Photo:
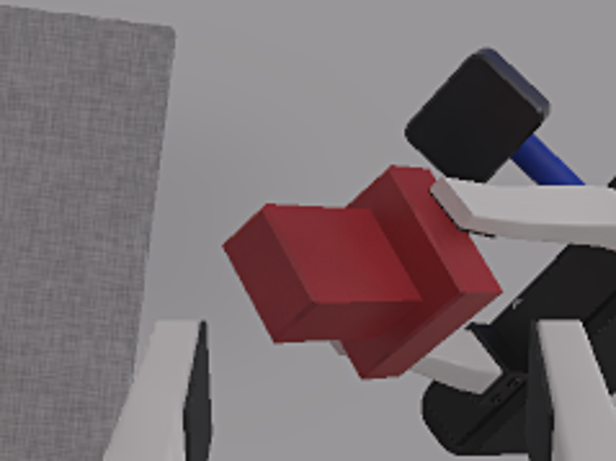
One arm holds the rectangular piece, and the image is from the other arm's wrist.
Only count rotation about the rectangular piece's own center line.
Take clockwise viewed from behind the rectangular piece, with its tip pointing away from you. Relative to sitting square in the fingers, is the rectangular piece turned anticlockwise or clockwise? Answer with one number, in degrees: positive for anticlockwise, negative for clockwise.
8

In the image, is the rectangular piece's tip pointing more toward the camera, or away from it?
toward

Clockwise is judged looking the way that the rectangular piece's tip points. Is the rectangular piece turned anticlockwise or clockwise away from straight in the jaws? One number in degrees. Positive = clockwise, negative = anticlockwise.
-8

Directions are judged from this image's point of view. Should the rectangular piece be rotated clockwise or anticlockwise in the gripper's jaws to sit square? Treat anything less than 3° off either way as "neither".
anticlockwise

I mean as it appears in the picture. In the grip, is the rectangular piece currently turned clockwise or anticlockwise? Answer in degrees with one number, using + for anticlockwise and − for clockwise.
-8
